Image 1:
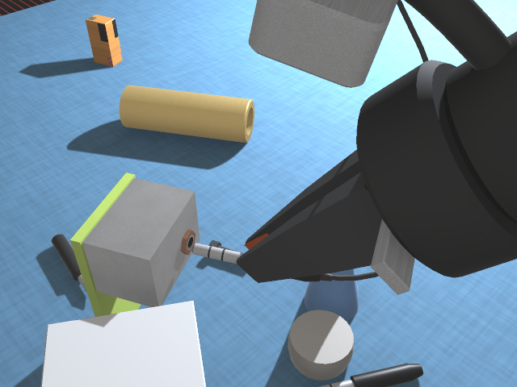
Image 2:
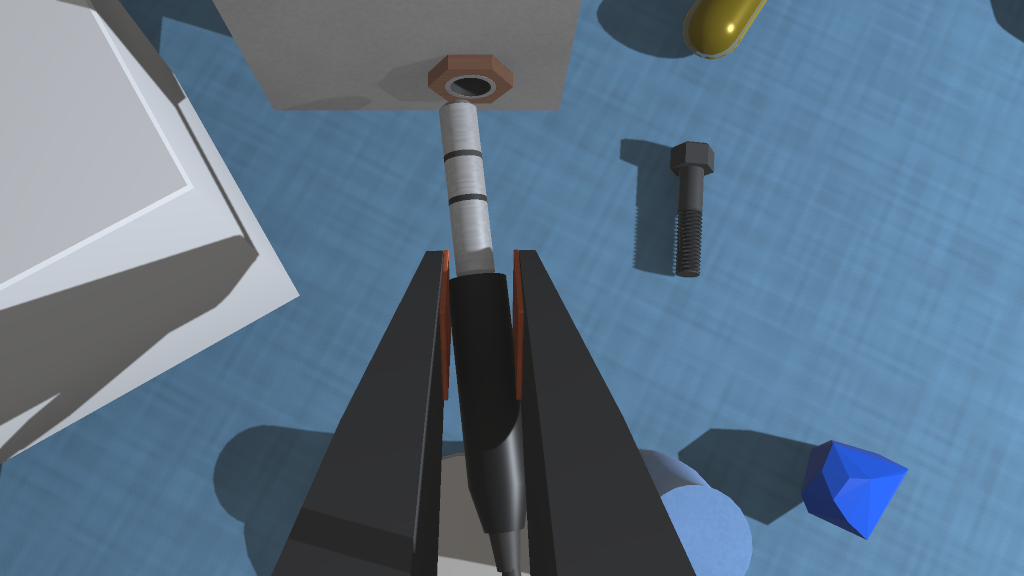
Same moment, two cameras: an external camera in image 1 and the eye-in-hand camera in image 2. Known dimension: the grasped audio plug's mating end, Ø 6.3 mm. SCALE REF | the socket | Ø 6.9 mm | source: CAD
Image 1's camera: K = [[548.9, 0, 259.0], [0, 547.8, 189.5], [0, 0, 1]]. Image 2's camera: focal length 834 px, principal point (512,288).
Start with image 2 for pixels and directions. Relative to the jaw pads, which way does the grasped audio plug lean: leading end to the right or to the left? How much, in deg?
Left, 6 degrees

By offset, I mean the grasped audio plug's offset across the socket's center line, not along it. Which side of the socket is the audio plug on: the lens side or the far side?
the far side

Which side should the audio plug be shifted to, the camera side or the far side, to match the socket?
The camera side, 1.3 mm.

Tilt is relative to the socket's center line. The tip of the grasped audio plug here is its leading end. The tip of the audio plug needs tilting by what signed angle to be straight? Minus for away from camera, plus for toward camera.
-4°

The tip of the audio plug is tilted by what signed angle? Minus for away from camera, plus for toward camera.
+4°

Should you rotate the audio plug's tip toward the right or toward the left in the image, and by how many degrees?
Toward the right, 6°

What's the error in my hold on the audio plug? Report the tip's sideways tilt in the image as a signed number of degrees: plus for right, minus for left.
-6°

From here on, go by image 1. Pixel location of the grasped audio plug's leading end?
(193,248)

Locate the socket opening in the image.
(190,242)

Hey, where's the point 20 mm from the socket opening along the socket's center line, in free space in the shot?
(224,251)

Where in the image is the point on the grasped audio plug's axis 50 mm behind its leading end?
(283,267)

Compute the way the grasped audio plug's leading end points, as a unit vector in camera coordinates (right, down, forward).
[-0.97, -0.19, 0.13]

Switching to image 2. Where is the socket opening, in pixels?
(470,87)

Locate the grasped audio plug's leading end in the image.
(457,104)

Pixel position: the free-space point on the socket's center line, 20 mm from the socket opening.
(471,200)

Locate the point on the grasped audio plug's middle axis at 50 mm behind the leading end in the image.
(490,402)

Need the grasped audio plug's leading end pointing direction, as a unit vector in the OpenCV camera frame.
[-0.12, -0.98, 0.16]

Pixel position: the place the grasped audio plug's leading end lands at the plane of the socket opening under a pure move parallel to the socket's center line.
(457,90)

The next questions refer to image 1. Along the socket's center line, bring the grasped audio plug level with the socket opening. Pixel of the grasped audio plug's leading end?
(188,247)
